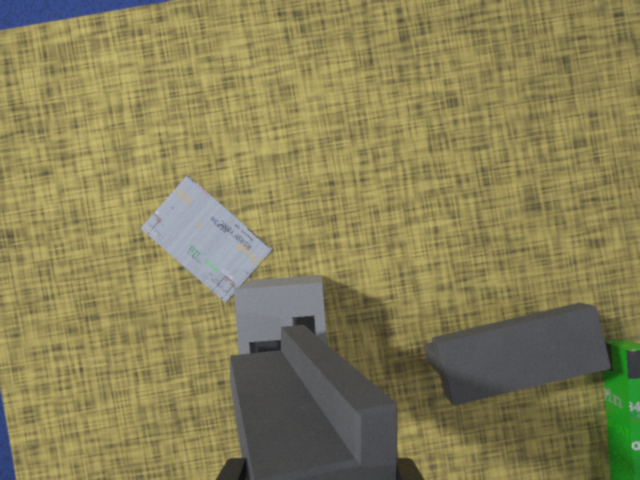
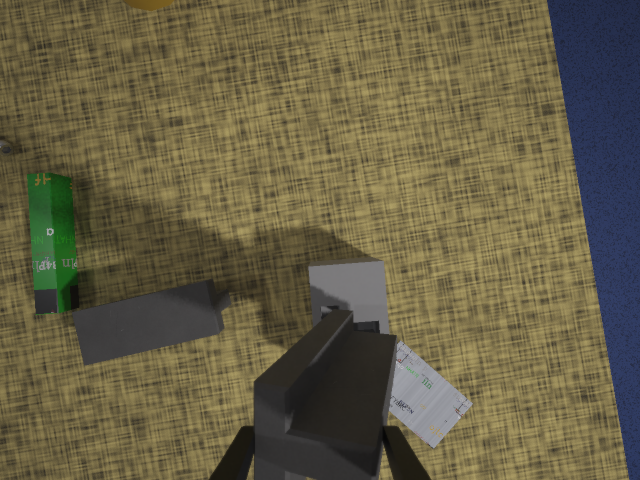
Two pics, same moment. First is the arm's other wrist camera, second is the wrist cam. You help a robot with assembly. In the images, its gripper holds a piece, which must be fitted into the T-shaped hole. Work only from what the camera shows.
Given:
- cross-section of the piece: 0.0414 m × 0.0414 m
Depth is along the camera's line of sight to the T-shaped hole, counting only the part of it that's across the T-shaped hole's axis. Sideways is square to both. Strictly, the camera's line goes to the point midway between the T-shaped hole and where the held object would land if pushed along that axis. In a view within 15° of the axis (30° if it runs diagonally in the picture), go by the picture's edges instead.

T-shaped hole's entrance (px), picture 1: [283, 351]
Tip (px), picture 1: [267, 363]
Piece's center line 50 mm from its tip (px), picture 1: [287, 402]
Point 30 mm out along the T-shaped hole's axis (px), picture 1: [277, 369]
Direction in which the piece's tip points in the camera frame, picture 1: [-0.31, 0.01, 0.95]
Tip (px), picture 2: [364, 342]
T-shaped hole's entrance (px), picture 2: [351, 333]
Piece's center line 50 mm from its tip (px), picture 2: [348, 376]
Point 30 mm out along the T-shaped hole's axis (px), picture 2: [356, 348]
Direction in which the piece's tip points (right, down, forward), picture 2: [0.31, -0.01, 0.95]
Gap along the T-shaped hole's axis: 19.9 mm
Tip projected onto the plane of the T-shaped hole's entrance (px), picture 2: [360, 332]
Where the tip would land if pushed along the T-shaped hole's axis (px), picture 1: [272, 352]
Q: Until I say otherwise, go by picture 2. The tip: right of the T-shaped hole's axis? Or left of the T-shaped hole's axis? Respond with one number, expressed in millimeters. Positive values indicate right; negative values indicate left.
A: 6.4
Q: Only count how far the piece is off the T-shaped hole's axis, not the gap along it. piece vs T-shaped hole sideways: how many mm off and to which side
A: 6.4 mm, right
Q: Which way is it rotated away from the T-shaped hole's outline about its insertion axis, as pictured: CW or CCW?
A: CW
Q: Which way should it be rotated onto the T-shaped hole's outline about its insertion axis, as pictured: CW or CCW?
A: CCW
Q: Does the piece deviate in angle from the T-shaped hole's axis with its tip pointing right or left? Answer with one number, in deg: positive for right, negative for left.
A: 17
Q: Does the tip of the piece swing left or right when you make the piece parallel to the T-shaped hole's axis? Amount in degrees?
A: Left, 17°
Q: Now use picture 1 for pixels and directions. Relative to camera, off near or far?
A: Far
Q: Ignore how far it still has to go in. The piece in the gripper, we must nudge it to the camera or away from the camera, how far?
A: To the camera, 2.8 mm.
